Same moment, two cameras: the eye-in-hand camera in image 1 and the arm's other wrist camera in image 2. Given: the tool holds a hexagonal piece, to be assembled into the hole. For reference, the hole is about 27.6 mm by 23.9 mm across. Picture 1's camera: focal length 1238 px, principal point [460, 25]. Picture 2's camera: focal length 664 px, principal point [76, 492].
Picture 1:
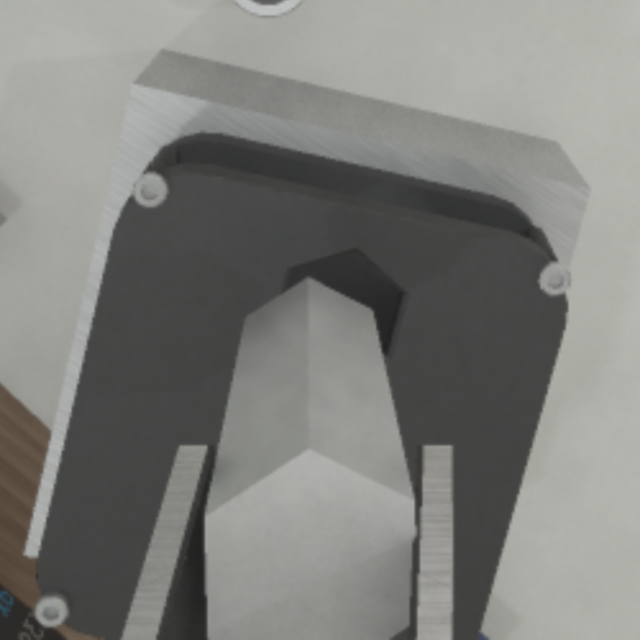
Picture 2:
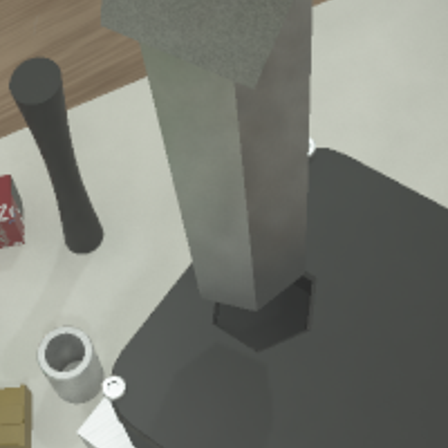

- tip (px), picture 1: [310, 349]
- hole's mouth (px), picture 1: [339, 315]
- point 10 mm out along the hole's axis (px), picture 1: [339, 334]
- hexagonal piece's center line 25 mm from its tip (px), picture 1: [310, 390]
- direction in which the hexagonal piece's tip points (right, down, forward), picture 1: [-0.12, -0.01, 0.99]
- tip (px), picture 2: [247, 260]
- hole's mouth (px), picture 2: [264, 300]
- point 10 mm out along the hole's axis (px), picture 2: [267, 282]
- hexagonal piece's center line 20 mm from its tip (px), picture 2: [241, 204]
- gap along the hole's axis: 27.2 mm
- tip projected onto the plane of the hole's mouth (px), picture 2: [241, 313]
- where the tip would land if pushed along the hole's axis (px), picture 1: [313, 295]

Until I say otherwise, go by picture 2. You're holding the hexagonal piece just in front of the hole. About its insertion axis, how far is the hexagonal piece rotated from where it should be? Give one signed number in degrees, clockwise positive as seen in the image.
-15°

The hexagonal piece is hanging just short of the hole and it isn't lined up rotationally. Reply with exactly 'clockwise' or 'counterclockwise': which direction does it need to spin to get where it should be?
clockwise

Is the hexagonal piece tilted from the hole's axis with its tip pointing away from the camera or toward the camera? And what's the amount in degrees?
4° toward

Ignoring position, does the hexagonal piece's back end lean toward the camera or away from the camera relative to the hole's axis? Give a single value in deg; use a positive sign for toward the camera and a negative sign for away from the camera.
-4

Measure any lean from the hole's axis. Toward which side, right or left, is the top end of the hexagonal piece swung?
left

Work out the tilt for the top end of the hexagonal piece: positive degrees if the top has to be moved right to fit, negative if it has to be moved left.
+8°

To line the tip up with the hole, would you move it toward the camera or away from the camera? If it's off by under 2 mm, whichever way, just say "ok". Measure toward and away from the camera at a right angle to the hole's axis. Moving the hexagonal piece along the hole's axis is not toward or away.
away
